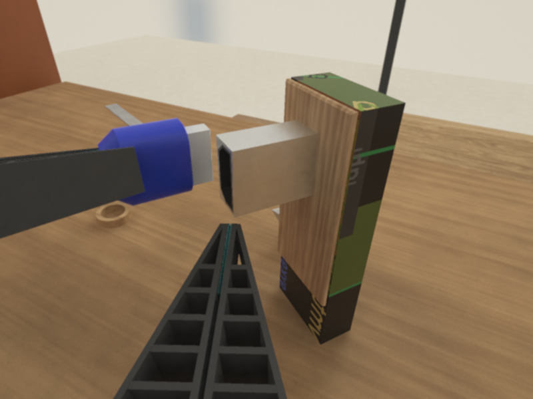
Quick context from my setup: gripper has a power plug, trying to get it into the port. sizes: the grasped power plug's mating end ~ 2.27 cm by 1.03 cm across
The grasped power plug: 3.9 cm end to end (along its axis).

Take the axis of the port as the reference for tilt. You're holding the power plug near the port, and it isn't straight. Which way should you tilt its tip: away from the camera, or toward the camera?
toward
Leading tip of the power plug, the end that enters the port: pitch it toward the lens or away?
Toward the lens
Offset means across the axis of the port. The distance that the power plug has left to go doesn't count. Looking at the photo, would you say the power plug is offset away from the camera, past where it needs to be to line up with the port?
Yes
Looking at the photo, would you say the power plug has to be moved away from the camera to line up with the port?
No
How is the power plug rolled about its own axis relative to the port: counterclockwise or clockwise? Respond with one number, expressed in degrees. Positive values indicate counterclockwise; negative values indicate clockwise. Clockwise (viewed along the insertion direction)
-2
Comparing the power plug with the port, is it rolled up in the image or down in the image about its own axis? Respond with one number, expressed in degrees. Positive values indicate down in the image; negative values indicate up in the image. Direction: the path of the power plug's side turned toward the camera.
+2
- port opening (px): (225, 176)
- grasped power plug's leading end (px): (207, 150)
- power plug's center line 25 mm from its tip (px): (144, 164)
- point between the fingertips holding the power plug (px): (135, 165)
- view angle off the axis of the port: 72°
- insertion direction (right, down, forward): [0.89, -0.24, 0.39]
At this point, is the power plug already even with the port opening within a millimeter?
yes
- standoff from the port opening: 0.7 mm
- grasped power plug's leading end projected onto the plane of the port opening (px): (208, 150)
